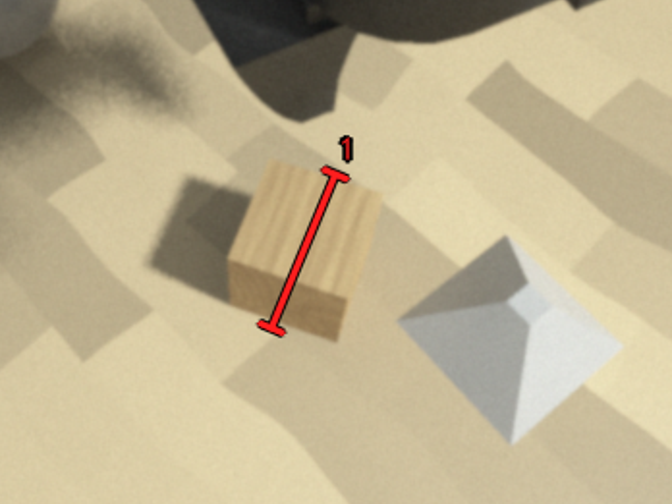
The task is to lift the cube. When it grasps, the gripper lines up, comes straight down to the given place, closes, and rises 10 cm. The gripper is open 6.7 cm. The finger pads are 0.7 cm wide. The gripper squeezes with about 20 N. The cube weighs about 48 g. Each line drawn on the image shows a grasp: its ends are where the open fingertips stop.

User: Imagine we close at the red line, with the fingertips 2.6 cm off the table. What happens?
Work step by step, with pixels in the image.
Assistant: Open fingertips: [271, 328] and [335, 174]
Way in: clear.
The fingers overlap it by 1.7 cm from their tips.
Width at the pads: 4.2 cm
Once gripped, the pads press on it head-on.
Weight: about 48 g
Center of mass: [303, 252], 0.1 cm horizontally from the middle of where it's gripped
The pads can hold that.
Answer: It's held firmly, and lifts cleanly.
